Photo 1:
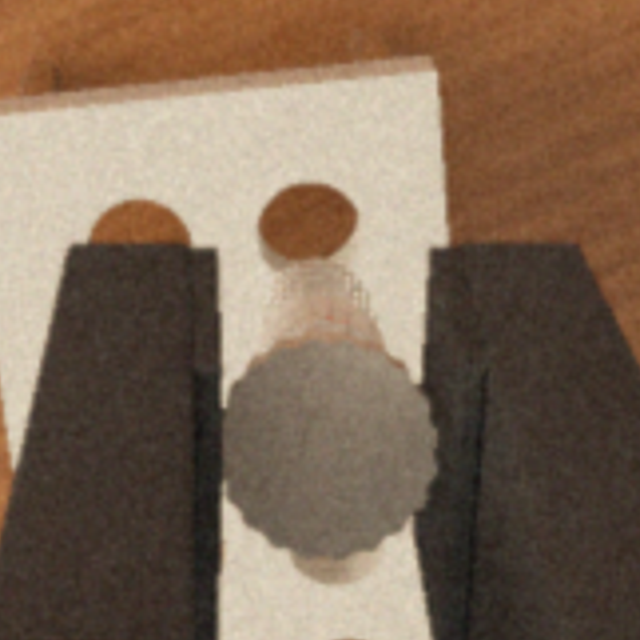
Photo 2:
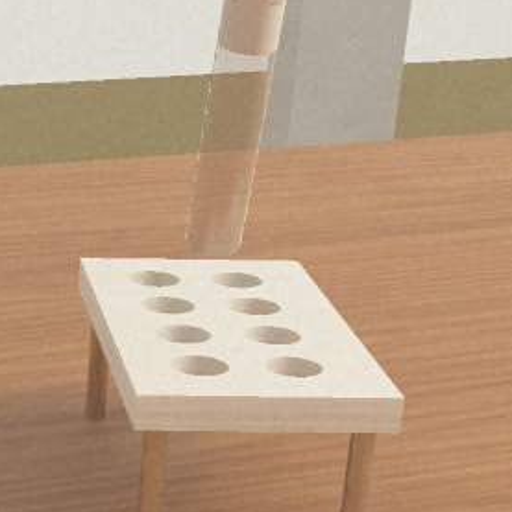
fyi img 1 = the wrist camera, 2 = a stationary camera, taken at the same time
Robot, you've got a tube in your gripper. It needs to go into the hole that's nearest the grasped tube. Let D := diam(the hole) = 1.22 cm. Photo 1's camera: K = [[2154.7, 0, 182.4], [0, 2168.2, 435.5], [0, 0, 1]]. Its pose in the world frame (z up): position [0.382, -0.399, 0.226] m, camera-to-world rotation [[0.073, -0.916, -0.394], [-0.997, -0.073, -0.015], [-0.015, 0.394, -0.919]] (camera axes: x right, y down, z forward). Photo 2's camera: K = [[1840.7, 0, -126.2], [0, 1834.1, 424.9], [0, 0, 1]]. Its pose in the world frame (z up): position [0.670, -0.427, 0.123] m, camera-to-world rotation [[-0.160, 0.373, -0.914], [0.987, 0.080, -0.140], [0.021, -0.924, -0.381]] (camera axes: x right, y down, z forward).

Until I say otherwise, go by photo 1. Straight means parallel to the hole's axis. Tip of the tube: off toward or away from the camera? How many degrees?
Away, 15°
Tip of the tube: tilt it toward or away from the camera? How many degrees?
Toward, 15°
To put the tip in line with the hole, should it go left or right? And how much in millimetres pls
Right, 0.2 mm
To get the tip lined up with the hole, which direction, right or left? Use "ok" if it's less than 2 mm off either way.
ok
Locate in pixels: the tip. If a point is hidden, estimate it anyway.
(317, 311)
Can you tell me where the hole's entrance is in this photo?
(309, 233)
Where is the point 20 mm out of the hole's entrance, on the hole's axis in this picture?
(316, 291)
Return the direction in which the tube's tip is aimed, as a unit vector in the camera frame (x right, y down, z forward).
[0.06, -0.15, 0.99]
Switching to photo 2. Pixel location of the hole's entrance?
(199, 365)
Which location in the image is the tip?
(212, 244)
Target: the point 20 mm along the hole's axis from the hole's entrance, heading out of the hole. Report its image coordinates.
(208, 273)
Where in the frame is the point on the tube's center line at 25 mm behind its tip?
(231, 133)
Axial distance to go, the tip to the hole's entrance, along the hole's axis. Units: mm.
26.2 mm
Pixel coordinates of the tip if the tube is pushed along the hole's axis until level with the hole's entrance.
(200, 365)
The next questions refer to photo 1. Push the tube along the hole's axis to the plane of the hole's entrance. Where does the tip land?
(307, 232)
